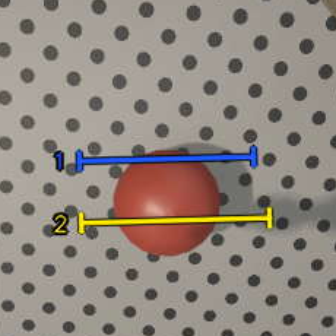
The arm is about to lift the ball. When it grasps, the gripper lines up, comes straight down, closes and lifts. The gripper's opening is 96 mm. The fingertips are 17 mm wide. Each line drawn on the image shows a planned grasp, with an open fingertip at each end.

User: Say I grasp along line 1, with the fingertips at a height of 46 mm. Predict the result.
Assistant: It slips out as the fingers close.
